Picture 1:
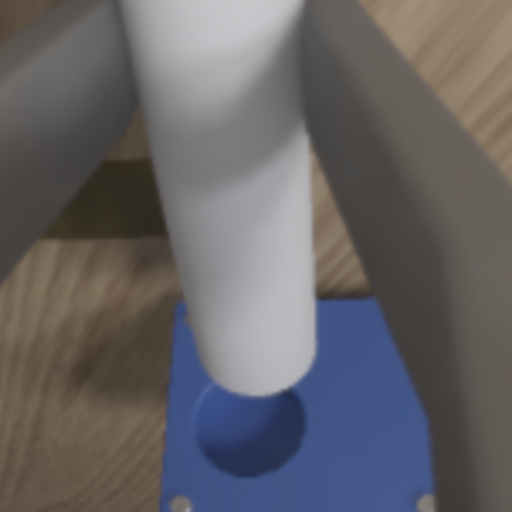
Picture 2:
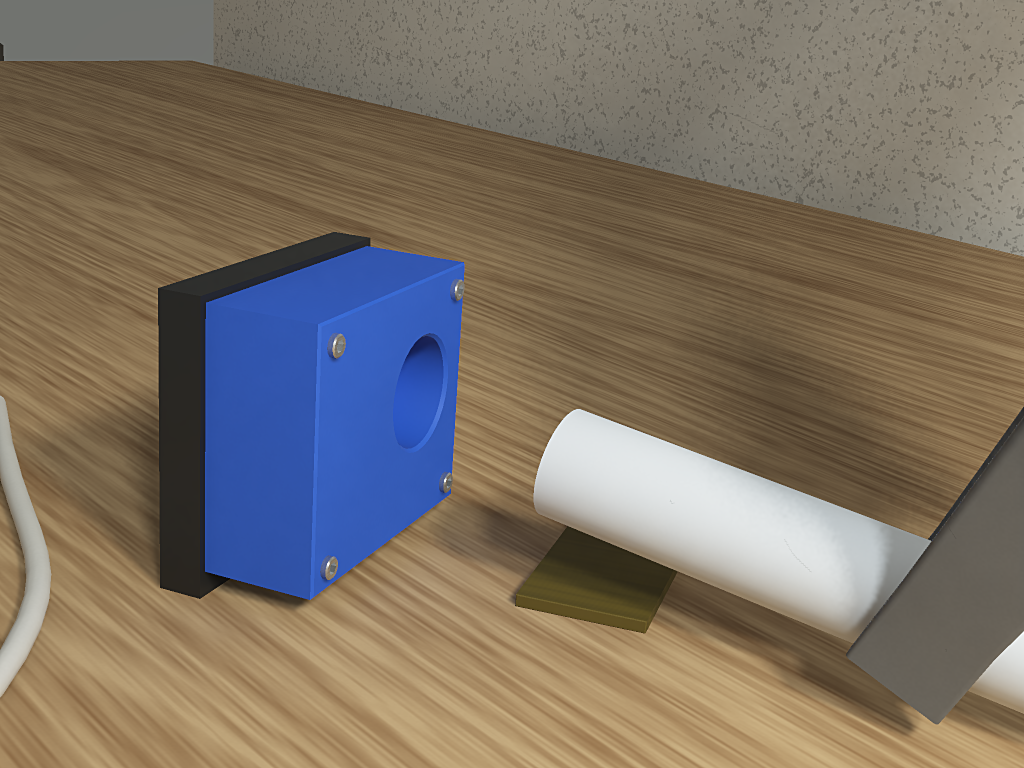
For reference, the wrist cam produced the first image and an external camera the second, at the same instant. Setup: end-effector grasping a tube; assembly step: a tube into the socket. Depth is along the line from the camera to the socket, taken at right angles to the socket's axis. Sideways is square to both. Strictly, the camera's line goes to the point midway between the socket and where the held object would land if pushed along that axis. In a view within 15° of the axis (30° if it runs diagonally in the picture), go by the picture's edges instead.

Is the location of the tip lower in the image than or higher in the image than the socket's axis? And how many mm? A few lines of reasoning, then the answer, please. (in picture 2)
Tip at (561, 462), socket at (421, 393)
Gap along the axis ≈ 38.4 mm
Pushed straight in, it lands at (404, 428)
Its miss has a component of 38.0 px down in the image
Scale that way ≈ 4.35 px/mm
Offset = 38.0 / 4.35 = 8.7 mm
So: lower, 8.7 mm

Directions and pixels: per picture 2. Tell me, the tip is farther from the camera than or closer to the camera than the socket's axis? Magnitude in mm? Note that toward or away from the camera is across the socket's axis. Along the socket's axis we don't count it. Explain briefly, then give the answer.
Picture 2: tip at (561, 462), socket at (421, 393)
Picture 1: tip at (256, 342), socket at (248, 422)
Let g be the gap along the axis, d the offset away from picture 2's camera, and s the offset downward in picture 2
s ≈ 8.7 mm
In picture 2 it looks 32.9 mm out along the axis: 0.91 g + 0.41 d - 0.01 s = 32.9
In picture 1 it looks 13.6 mm out along the axis: 0.32 g + 0.75 d + 0.57 s = 13.6
Solving: g = 38.4 mm, d = -4.9 mm
So: closer, 4.9 mm

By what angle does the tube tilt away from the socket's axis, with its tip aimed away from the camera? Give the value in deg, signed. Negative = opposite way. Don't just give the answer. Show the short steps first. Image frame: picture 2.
If it were straight, the tube would be seen about 72° from end-on
It's seen about 71° from end-on
Its tail end leans 72 - 71 = 1° closer to the camera, so its tip points farther from the camera
So: 1
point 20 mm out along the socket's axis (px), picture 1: (233, 397)
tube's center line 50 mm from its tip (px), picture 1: (236, 199)
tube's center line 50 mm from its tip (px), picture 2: (774, 546)
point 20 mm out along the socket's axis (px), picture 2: (500, 409)
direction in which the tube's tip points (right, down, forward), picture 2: [-0.87, -0.32, 0.38]
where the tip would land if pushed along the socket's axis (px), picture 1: (281, 397)
